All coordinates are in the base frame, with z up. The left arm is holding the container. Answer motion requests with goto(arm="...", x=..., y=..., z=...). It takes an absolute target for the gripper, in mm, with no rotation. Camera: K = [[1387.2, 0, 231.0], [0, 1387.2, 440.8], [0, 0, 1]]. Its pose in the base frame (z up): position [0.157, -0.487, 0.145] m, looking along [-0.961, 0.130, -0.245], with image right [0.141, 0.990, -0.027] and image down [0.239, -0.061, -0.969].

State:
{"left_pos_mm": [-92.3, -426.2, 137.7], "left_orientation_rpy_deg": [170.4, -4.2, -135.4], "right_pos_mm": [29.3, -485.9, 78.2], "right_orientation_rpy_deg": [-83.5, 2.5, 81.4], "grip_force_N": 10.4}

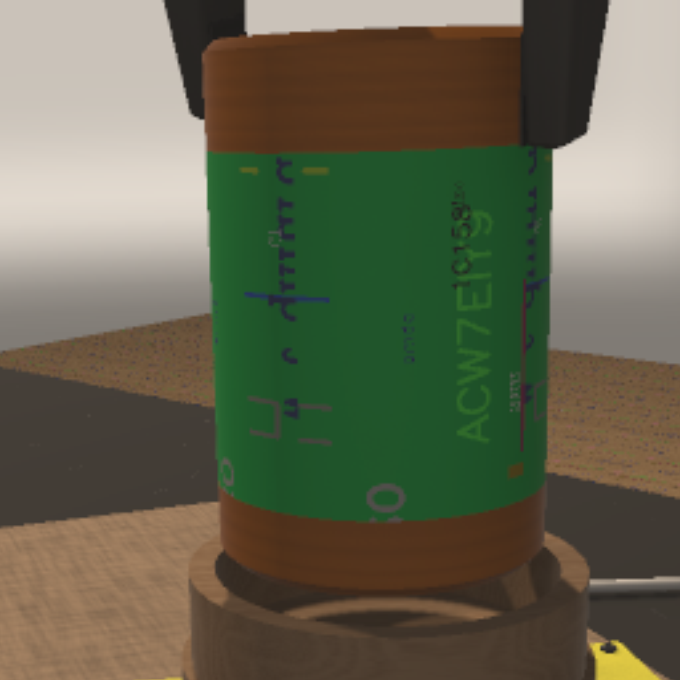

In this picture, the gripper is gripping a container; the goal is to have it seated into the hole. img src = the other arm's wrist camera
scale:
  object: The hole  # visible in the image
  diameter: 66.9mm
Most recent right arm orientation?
[-83.5, 2.5, 81.4]
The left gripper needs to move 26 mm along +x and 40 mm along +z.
goto(arm="left", x=-66.3, y=-426.2, z=177.7)
